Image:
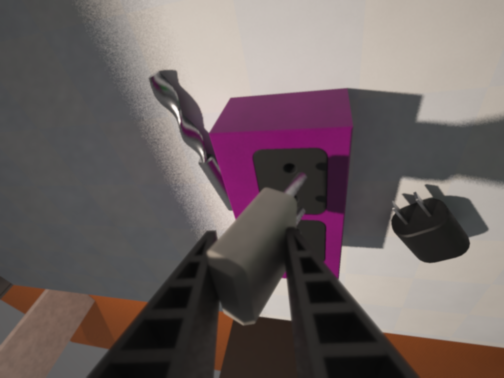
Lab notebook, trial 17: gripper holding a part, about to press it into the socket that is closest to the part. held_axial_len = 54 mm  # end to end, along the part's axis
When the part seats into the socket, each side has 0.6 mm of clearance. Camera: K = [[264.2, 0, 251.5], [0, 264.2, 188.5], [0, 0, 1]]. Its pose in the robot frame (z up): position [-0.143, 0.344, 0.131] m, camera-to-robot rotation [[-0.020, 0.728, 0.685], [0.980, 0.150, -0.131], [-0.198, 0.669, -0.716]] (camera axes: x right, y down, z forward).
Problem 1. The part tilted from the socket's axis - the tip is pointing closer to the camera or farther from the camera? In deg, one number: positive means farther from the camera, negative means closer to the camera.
1.7
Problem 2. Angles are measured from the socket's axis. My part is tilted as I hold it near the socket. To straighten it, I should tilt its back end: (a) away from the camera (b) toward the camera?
a
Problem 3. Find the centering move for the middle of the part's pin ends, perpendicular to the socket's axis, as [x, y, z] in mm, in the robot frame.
[3.6, -4.9, 0.0]
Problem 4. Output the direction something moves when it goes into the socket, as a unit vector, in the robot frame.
[0.00, 0.00, -1.00]
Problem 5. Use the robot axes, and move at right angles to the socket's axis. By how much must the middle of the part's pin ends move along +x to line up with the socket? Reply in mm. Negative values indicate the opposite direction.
3.6
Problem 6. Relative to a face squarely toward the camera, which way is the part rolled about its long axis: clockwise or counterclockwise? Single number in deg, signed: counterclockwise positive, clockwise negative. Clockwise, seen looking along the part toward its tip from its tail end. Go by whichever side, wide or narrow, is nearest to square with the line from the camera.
24.6
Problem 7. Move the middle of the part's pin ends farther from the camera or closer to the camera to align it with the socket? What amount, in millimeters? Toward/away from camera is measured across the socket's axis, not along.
Farther, 3.3 mm
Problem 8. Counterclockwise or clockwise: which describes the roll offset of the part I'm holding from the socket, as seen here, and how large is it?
Clockwise, 3.3°.
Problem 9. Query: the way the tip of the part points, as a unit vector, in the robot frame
[0.01, 0.35, -0.94]
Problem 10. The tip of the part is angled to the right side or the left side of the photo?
It is angled to the right side.
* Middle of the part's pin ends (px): (301, 193)
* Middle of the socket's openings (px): (291, 184)
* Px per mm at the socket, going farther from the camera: 1.6
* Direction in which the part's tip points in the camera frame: [0.53, -0.57, 0.63]
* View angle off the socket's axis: 41.6 degrees
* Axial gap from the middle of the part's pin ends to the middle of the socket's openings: 8.8 mm
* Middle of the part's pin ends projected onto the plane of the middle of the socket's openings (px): (302, 180)
